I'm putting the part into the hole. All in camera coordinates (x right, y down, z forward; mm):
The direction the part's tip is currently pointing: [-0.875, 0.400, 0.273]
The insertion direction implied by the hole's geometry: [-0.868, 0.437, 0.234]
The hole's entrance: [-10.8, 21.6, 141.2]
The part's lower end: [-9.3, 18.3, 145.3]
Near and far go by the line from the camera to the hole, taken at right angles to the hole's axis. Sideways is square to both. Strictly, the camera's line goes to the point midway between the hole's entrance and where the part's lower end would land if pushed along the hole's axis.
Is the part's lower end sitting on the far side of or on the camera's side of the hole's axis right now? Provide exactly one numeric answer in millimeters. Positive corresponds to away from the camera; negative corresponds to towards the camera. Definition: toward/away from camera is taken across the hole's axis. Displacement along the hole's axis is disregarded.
4.4
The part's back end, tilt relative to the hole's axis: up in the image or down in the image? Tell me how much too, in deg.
down, 2°
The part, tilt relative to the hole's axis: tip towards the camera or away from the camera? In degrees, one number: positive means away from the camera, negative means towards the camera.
2
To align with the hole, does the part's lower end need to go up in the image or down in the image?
down
